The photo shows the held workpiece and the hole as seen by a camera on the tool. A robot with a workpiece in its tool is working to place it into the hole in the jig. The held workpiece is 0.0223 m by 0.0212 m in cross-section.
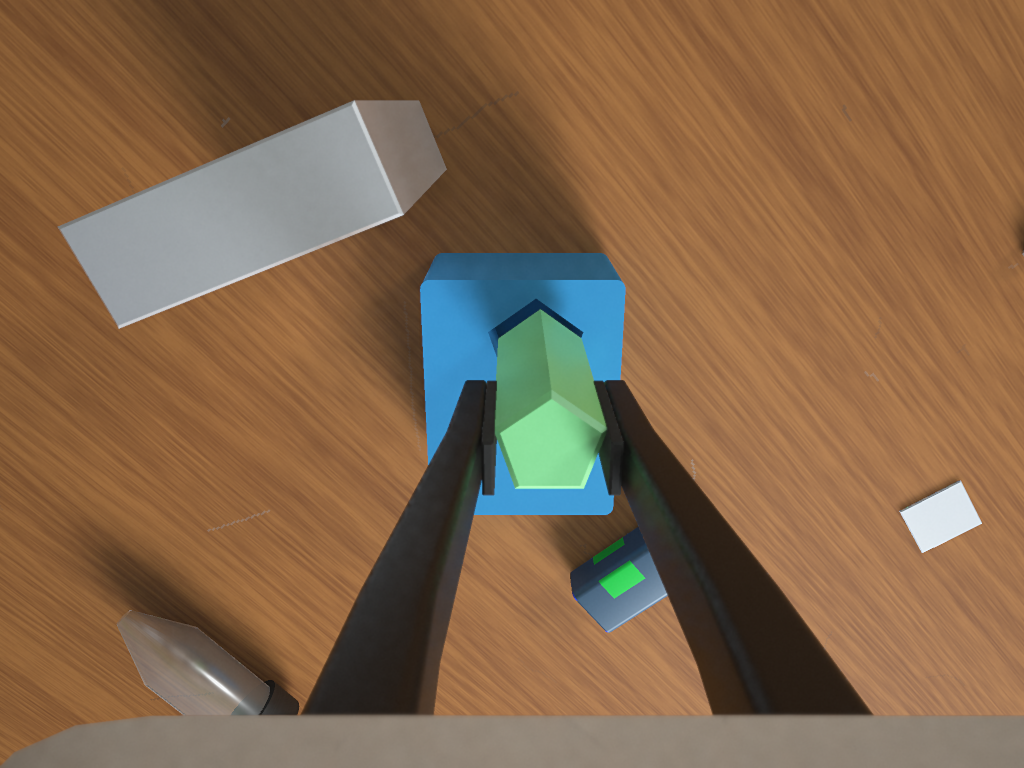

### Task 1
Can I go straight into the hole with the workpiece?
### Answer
Yes. It's lined up and straight, so push it straight in.
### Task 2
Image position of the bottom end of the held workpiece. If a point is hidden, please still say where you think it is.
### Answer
(539, 350)
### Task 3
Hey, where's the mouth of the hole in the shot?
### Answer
(535, 346)
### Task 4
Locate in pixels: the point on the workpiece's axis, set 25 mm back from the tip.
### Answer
(543, 383)
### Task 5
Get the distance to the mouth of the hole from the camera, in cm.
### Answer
20.3 cm
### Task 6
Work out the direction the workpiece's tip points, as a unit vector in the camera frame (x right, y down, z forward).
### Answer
[0.00, -0.36, 0.93]
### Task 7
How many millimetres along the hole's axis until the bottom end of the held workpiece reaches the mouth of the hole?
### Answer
4.3 mm
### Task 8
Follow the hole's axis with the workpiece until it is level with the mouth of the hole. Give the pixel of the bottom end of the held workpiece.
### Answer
(539, 345)
